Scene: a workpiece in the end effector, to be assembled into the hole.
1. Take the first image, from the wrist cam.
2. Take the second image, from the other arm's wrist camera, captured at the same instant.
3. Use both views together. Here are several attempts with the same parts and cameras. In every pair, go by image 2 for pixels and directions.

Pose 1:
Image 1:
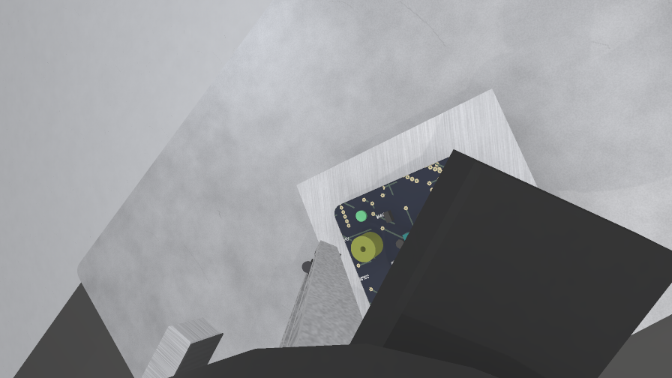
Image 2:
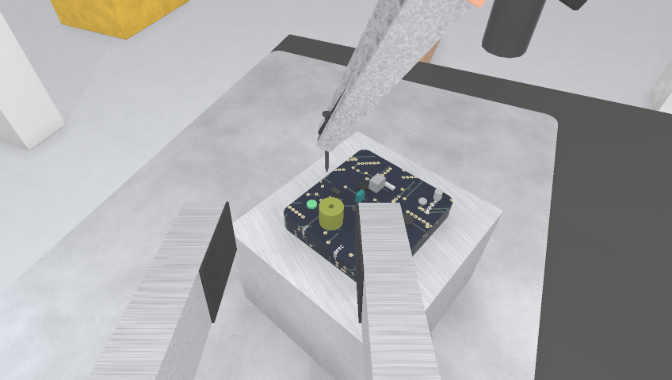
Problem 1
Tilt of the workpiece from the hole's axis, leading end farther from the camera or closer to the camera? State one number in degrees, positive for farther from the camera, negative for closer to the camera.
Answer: -6

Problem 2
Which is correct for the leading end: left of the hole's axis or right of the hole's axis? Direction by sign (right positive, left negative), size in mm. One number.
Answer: -2

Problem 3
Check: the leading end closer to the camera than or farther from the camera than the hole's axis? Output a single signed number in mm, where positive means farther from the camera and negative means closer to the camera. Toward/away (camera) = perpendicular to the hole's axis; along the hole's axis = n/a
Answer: 2

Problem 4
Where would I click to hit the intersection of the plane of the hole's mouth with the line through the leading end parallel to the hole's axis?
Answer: [326, 203]

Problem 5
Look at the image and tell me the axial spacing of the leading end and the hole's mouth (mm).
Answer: 23 mm

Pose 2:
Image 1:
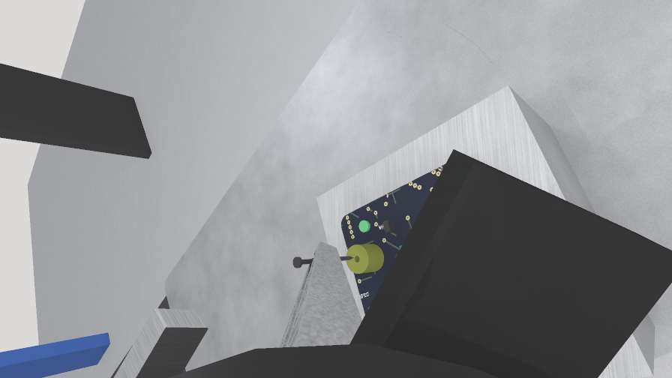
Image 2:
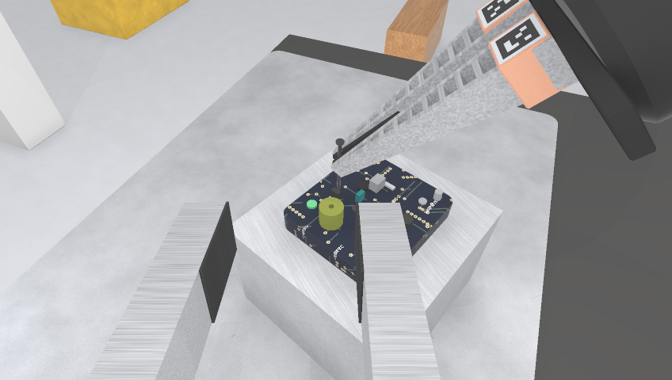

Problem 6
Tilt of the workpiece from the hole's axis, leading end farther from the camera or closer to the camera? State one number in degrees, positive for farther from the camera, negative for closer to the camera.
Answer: 0

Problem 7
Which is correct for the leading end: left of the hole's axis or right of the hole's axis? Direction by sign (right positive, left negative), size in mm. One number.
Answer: 4

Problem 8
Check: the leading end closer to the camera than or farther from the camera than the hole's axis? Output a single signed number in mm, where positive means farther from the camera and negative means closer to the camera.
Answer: 3

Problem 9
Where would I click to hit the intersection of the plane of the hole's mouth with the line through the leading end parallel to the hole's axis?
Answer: [338, 201]

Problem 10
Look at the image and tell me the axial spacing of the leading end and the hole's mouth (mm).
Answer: 9 mm

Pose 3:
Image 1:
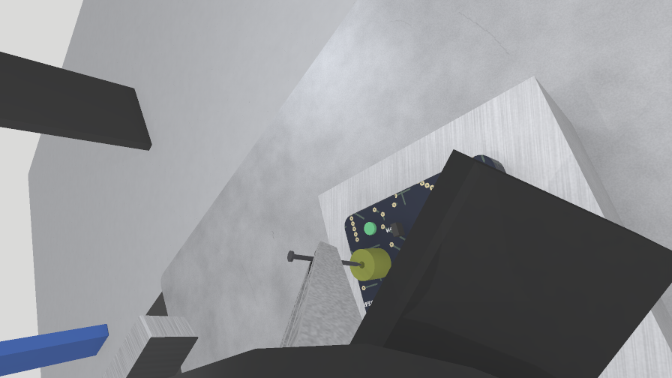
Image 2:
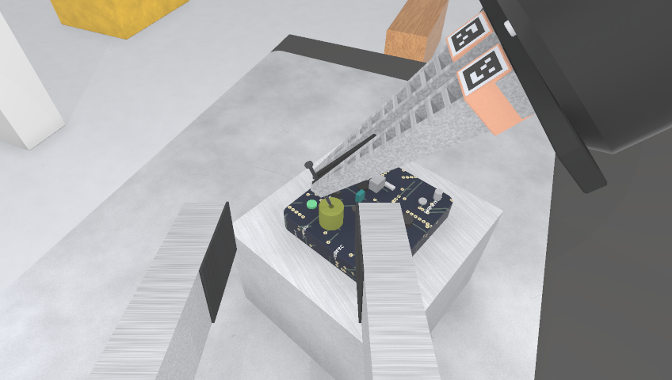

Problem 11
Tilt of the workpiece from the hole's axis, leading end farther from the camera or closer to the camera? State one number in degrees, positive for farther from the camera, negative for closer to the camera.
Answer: 2

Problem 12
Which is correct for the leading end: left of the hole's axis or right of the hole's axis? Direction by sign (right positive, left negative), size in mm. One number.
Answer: 0

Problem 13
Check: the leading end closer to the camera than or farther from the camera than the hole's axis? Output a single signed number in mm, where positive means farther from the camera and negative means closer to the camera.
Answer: 0

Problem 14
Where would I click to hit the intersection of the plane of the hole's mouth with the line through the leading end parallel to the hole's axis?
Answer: [331, 206]

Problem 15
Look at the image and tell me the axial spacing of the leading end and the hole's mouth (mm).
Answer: 0 mm

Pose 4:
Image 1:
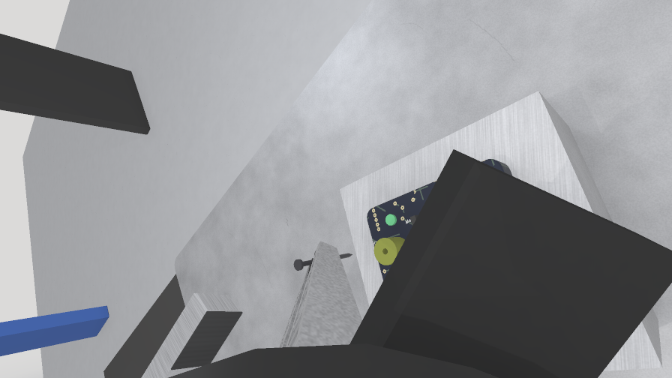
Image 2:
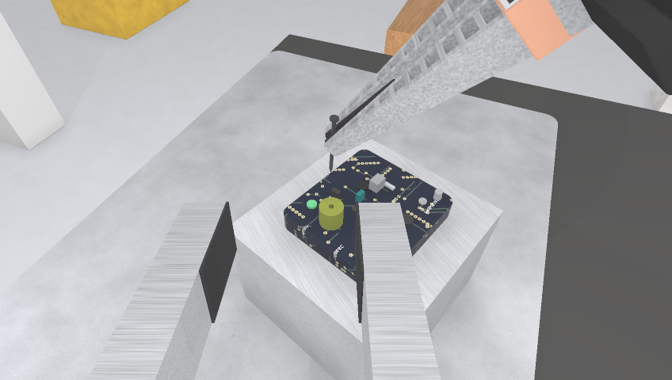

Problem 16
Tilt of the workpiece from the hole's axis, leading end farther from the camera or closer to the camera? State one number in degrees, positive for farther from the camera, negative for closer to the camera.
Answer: 1

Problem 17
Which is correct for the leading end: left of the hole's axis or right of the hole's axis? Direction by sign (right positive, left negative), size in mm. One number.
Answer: -1

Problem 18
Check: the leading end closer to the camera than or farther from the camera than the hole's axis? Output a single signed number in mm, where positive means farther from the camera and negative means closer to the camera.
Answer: 0

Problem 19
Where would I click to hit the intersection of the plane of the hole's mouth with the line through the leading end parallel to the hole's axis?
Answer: [330, 206]

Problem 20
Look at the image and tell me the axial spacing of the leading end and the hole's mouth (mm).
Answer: 25 mm

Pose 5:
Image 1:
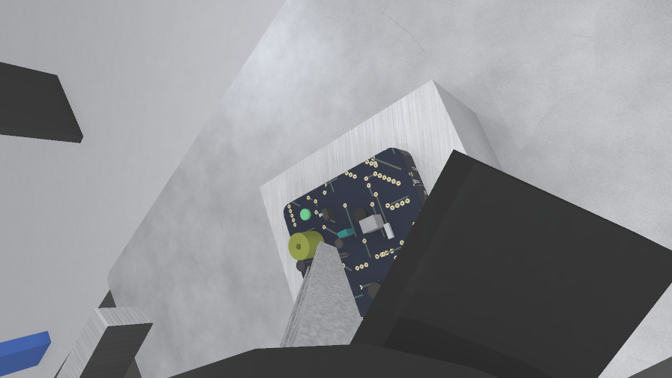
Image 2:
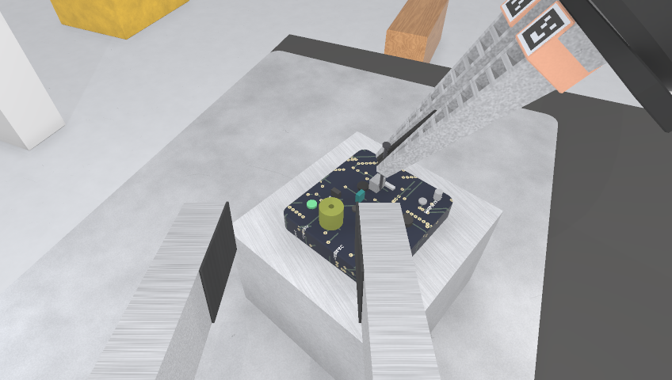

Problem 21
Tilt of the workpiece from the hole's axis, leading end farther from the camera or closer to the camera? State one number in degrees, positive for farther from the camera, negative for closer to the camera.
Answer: 0

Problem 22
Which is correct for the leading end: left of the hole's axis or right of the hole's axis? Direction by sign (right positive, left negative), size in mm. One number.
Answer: 25

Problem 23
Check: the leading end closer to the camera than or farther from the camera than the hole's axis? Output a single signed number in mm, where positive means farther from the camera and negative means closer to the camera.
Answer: 14

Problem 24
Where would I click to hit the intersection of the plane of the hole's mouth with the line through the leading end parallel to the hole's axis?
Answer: [380, 190]

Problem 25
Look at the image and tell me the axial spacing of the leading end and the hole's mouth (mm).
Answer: 0 mm
